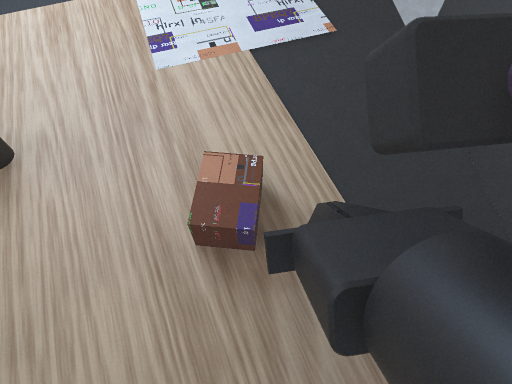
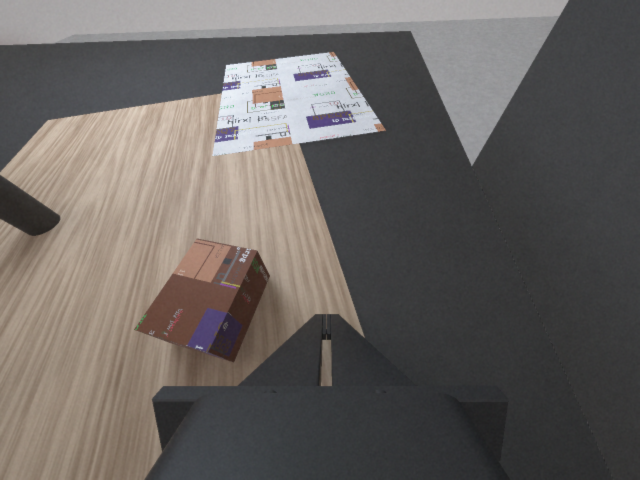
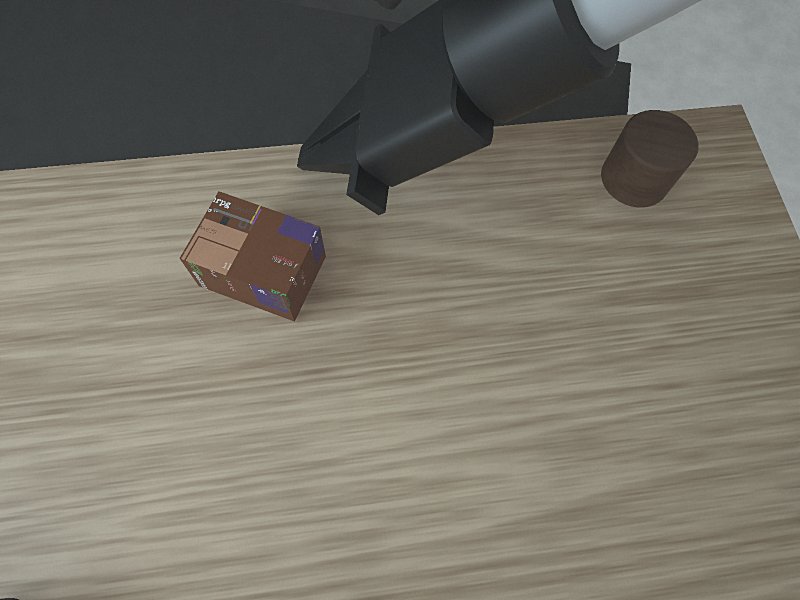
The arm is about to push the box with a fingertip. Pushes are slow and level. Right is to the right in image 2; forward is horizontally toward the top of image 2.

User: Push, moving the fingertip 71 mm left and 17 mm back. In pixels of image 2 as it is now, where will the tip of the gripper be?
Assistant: (205, 348)

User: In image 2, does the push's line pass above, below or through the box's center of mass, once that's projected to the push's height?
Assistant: Below it

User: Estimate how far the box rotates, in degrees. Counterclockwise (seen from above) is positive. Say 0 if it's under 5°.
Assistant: -32
